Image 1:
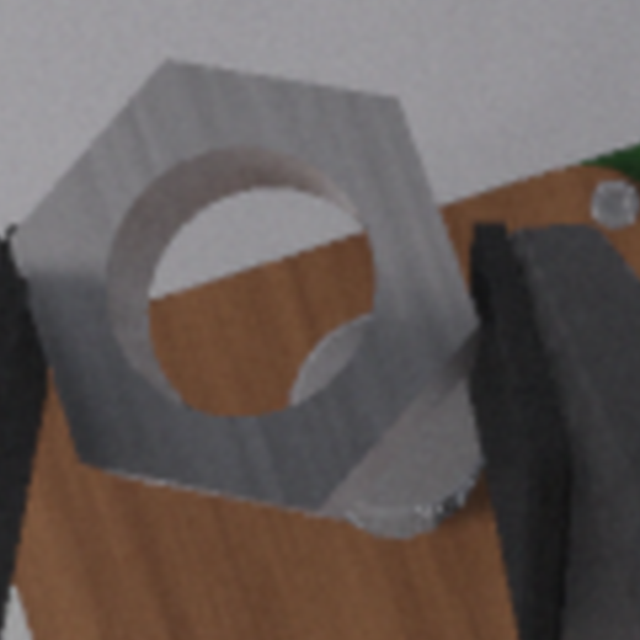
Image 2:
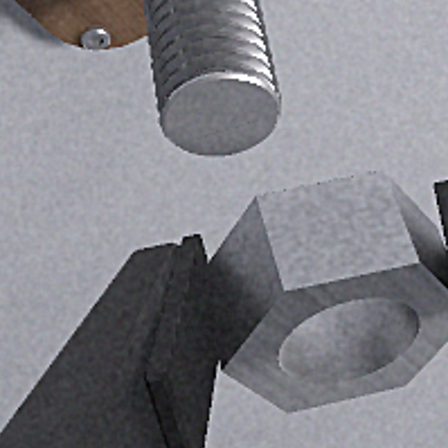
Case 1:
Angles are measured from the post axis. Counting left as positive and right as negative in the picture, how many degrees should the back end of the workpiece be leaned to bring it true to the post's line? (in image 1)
-4°
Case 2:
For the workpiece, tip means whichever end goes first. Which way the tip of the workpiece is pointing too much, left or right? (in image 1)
It points too much to the right.
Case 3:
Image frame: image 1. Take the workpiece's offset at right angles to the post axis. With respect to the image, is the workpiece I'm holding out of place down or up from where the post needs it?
up
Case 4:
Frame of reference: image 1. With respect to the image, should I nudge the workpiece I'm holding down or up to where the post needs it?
down
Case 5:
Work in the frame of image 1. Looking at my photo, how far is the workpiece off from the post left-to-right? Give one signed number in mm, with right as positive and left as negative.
-8.0 mm
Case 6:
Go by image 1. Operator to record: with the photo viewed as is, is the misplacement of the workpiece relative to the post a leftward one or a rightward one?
Leftward
